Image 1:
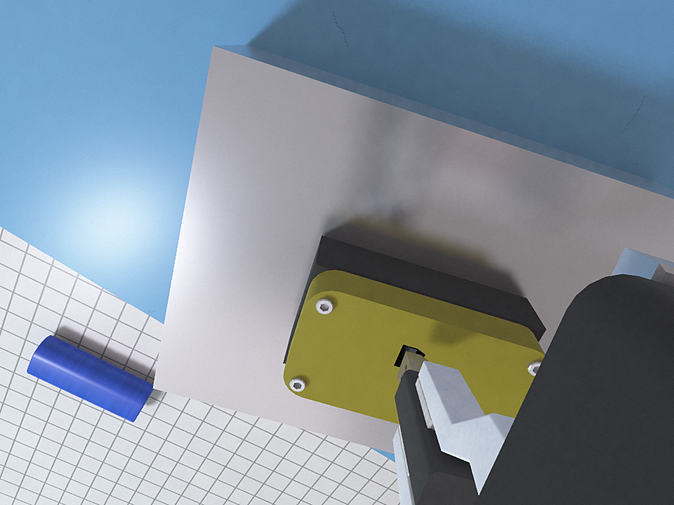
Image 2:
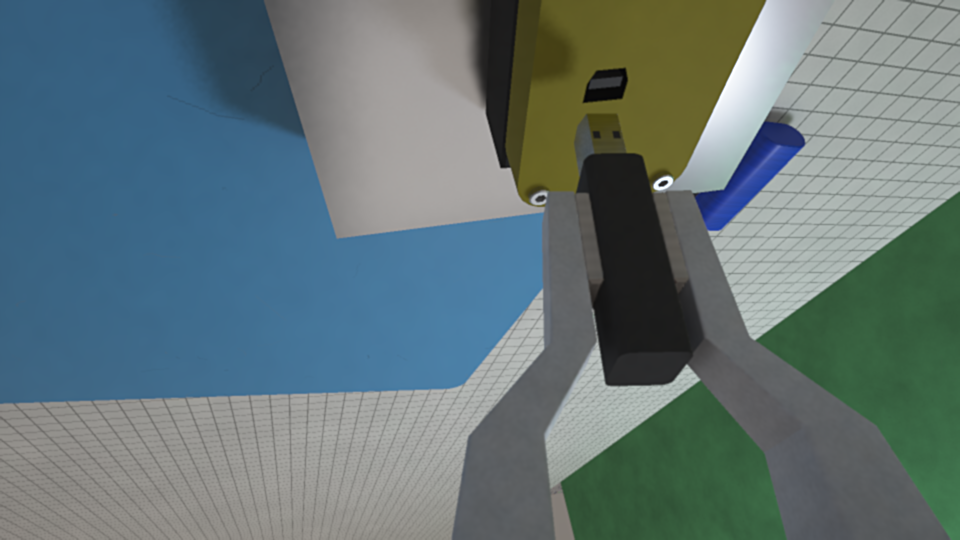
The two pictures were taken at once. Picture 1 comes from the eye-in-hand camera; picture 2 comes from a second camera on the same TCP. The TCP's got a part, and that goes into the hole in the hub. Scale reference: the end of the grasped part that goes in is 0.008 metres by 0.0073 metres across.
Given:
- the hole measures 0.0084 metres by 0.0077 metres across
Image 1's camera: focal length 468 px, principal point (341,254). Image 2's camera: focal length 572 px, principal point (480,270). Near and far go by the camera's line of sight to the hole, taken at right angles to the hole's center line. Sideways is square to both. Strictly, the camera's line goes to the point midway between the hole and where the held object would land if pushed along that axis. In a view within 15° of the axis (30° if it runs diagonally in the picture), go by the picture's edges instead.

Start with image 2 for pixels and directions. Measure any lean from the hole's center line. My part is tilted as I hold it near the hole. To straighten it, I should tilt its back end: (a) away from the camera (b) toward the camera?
a
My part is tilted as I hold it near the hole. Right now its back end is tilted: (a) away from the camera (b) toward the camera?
b
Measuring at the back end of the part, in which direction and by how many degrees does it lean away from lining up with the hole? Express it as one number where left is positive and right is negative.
+7°
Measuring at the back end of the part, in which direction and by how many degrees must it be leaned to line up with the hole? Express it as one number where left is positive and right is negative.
-7°
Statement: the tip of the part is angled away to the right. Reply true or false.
true
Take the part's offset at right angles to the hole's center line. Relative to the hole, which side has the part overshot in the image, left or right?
Left
